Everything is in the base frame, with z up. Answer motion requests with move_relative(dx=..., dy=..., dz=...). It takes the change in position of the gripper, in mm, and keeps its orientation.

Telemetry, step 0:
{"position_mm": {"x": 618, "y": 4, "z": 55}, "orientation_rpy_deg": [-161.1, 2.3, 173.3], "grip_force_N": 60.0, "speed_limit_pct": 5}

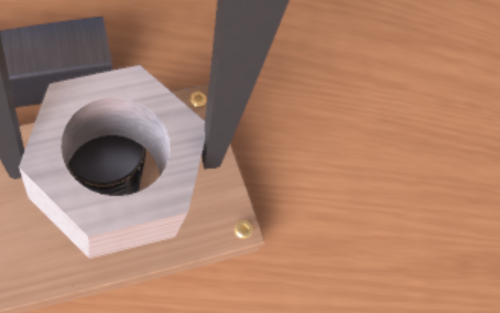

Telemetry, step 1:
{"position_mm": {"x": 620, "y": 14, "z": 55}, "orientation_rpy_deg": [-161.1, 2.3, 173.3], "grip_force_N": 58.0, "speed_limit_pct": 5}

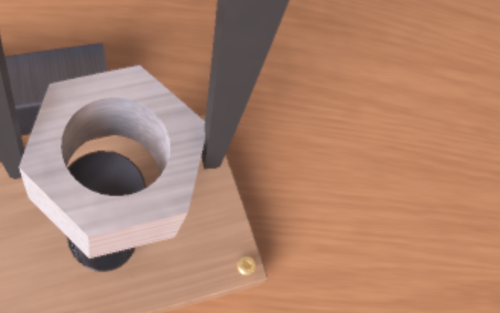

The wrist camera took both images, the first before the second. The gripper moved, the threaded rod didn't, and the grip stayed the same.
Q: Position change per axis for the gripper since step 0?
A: {"x": 2, "y": 10, "z": 0}
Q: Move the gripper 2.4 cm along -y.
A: move_relative(dx=0, dy=-24, dz=0)
